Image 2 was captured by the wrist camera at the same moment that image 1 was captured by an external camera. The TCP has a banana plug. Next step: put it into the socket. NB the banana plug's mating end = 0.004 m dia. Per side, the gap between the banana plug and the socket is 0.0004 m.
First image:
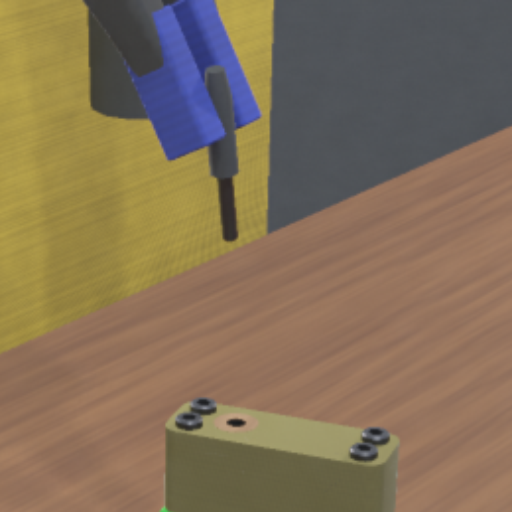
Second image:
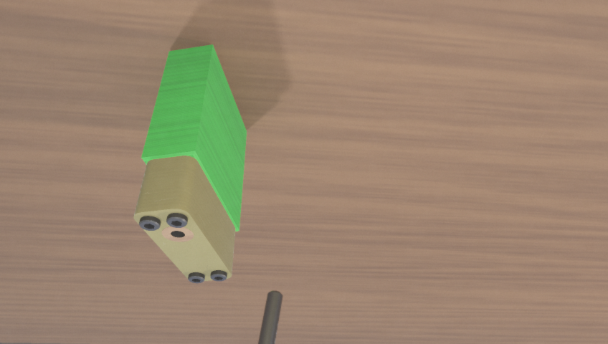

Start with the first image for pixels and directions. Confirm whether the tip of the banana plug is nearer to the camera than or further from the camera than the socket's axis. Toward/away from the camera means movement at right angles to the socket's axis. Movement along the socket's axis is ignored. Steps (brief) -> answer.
The first image: tip at (230, 239), socket at (236, 422)
The second image: tip at (275, 292), socket at (177, 234)
Let g be the gap along the axis, d the offset away from the first image's camera, and s the offset to the right in the first image
s ≈ -2.4 mm
In the first image it looks 45.0 mm out along the axis: 0.91 g + 0.42 d = 45.0
In the second image it looks 11.7 mm out along the axis: 0.88 g - 0.35 d + 0.33 s = 11.7
Solving: g = 30.5 mm, d = 41.0 mm
So: Further
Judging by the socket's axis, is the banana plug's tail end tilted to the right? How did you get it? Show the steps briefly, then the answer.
Tip at (230, 239)
30 mm back along its center line: (220, 125)
If it were straight, that would be at (232, 120)
The difference has a component of 12.5 px to the left
At about 4.18 px/mm, that's 12.5 / 4.18 = 3.0 mm
Its tail end leans asin(3.0 / 30) = 6° that way, so its tip points to the right
So: No
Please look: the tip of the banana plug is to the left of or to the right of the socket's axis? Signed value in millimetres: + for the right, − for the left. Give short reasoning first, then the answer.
Tip at (230, 239), socket at (236, 422)
Gap along the axis ≈ 30.6 mm
Pushed straight in, it lands at (227, 354)
Its miss has a component of 9.7 px to the left
Scale that way ≈ 4.09 px/mm
Offset = 9.7 / 4.09 = 2.4 mm
So: -2.4
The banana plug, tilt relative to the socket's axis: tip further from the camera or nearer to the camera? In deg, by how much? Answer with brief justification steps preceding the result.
If it were straight, the banana plug would be seen about 70° from end-on
It's seen about 64° from end-on
Its tail end leans 70 - 64 = 6° nearer to the camera, so its tip points further from the camera
So: Further, 6°
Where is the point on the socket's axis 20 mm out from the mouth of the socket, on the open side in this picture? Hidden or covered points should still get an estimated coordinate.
(238, 343)
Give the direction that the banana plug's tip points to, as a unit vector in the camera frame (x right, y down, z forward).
[0.09, 0.83, 0.55]
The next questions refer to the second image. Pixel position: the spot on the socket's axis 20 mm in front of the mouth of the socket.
(168, 290)
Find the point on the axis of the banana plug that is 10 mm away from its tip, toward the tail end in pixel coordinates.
(268, 331)
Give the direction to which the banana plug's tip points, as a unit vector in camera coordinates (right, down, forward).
[0.13, -0.77, 0.63]
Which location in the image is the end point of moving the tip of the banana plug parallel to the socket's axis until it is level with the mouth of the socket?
(277, 195)
